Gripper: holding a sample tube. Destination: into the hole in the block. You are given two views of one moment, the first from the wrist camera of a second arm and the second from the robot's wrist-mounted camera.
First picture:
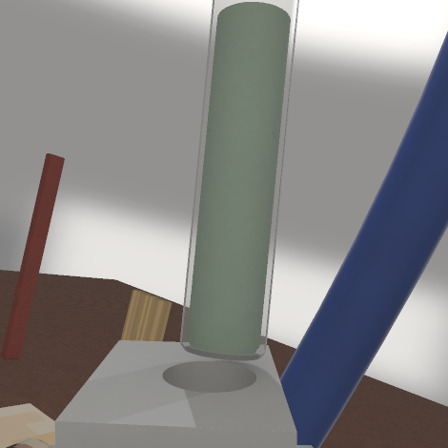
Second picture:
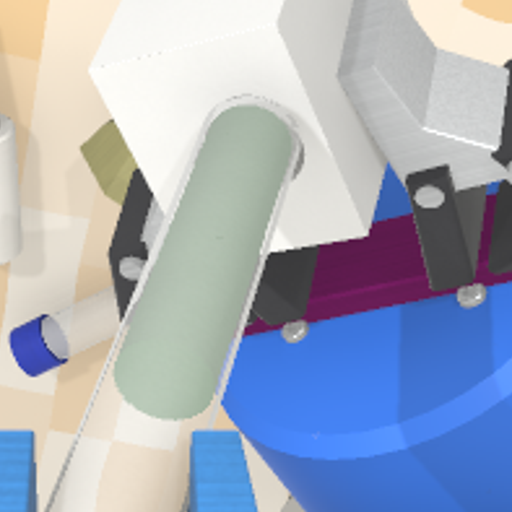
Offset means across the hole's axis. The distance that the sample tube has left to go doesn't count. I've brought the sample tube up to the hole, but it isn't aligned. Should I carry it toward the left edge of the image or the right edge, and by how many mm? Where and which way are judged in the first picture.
The left edge, 2 mm
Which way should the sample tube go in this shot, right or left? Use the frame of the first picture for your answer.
It should go left.
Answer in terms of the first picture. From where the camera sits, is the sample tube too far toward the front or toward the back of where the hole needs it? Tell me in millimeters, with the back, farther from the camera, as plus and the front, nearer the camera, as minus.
+4 mm
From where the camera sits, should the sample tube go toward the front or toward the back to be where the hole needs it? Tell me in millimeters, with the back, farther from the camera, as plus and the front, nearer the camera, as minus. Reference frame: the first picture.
-4 mm
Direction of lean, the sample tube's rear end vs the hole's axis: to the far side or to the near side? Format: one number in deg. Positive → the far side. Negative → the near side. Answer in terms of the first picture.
6
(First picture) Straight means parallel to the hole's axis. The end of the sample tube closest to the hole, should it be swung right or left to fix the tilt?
It should be swung right.
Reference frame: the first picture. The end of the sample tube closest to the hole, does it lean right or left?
It leans left.
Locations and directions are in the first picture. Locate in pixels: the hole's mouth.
(209, 375)
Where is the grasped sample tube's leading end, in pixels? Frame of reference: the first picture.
(222, 352)
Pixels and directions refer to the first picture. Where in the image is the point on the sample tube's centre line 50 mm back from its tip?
(249, 64)
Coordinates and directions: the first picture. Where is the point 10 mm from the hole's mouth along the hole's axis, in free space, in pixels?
(210, 315)
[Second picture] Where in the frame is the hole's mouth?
(253, 150)
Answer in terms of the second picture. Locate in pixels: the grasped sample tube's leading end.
(251, 136)
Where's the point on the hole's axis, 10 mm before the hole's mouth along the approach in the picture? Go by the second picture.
(239, 192)
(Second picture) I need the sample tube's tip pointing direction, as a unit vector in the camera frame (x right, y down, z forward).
[0.27, -0.65, 0.71]
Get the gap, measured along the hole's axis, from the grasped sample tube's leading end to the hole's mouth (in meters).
0.003 m
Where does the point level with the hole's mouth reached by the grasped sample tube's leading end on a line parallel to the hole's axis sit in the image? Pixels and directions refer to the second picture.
(255, 125)
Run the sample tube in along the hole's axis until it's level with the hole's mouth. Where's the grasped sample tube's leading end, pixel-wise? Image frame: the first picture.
(221, 367)
